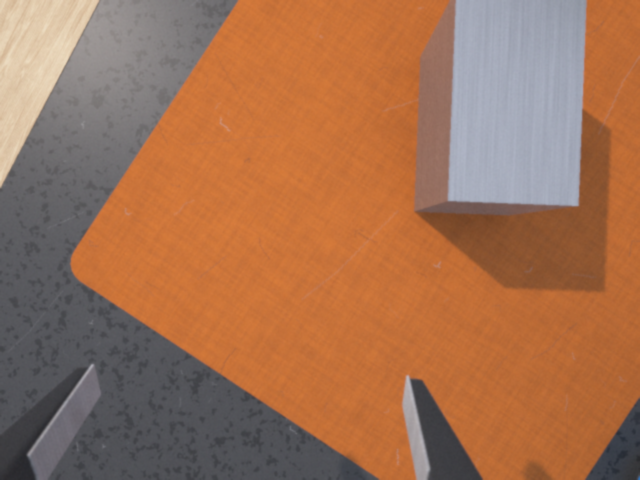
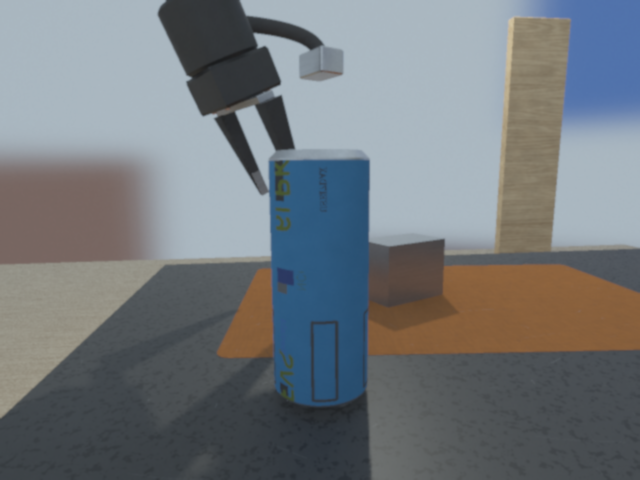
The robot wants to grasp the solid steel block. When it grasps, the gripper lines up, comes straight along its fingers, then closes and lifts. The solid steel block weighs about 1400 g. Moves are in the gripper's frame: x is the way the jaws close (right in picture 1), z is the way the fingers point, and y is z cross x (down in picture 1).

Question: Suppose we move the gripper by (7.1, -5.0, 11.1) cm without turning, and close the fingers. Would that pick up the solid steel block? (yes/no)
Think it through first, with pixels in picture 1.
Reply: Open fingertips: (364, 109) and (544, 115)
Their height above the table: 2.0 cm
Way in: clear.
The fingers overlap it by 4.3 cm from their tips.
Width at the pads: 4.4 cm
Once gripped, the pads press on it head-on.
Weight: about 1400 g
Center of mass: (486, 119)
The pads can hold that.
Answer: yes

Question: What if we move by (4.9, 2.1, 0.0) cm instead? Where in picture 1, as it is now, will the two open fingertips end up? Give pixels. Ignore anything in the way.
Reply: (295, 446) and (580, 457)

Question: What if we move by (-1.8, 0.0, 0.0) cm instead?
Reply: (24, 376) and (330, 387)

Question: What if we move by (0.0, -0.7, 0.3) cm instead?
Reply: (99, 349) and (407, 360)

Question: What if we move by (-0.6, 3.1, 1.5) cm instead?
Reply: (120, 423) and (368, 432)
